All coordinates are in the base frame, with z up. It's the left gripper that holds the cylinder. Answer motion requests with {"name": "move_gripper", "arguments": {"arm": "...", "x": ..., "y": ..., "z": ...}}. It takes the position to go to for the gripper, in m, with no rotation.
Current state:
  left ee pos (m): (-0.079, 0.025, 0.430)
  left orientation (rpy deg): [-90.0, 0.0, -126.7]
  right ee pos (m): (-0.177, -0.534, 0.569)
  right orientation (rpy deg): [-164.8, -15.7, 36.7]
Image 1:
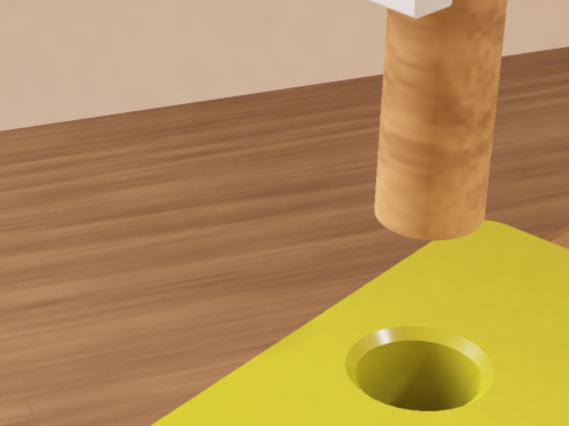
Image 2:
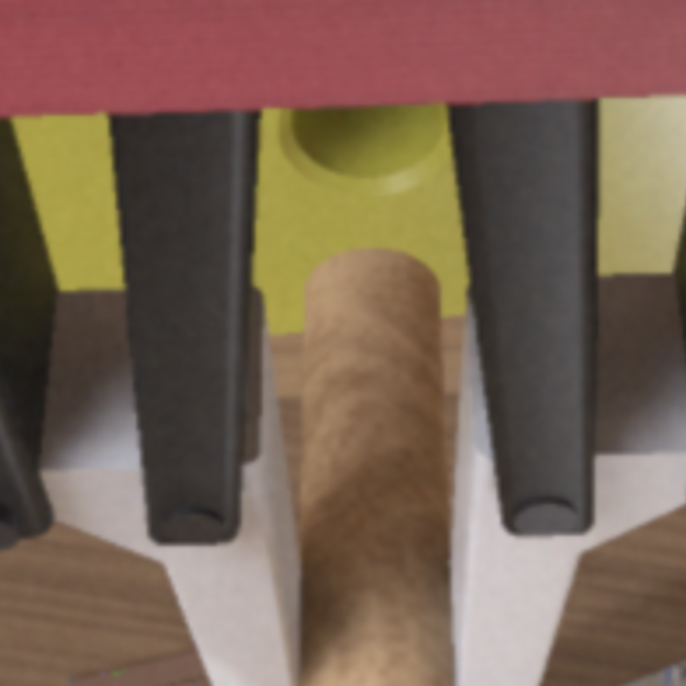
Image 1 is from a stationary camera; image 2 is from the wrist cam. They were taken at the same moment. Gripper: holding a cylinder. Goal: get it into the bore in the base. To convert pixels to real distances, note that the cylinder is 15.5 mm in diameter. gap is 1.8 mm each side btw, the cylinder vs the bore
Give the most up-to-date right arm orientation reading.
[-164.8, -15.7, 36.7]

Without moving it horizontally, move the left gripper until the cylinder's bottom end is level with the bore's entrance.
{"name": "move_gripper", "arguments": {"arm": "left", "x": -0.079, "y": 0.025, "z": 0.404}}
